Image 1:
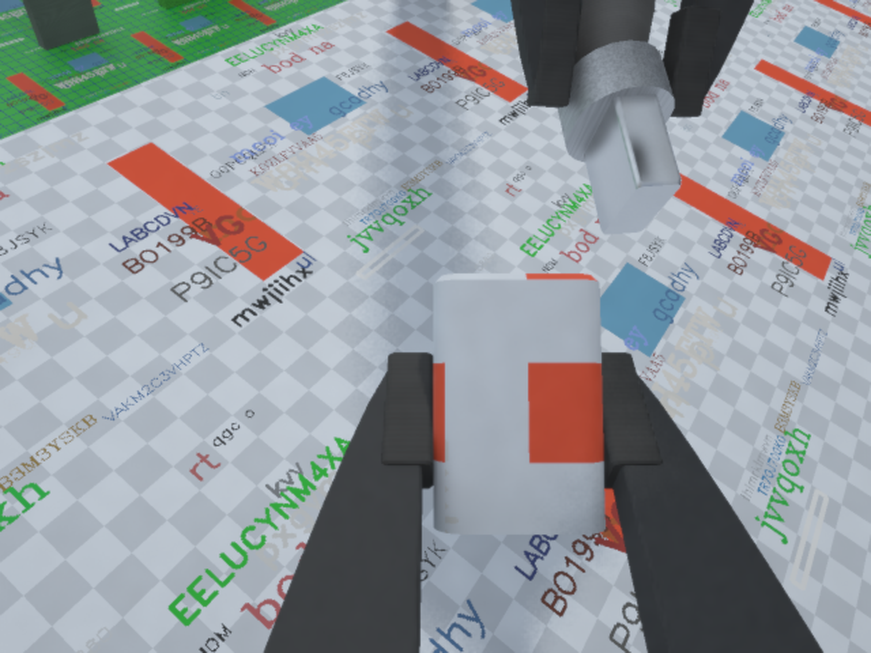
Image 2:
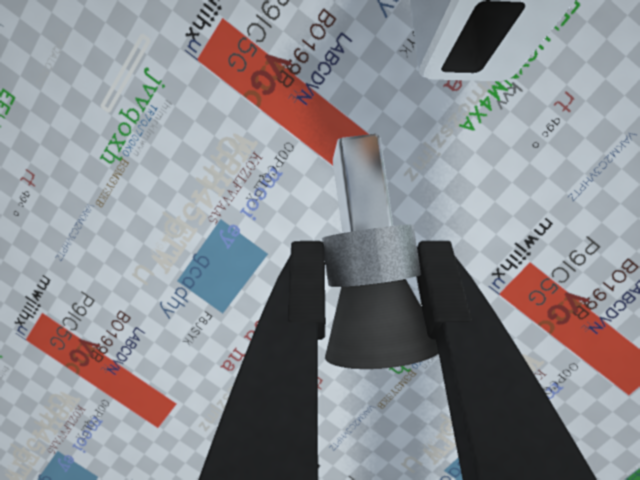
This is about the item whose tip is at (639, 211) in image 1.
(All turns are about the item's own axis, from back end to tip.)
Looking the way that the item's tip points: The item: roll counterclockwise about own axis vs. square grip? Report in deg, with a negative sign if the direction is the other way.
-1
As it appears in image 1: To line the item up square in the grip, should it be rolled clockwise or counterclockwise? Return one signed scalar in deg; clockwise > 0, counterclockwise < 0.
1
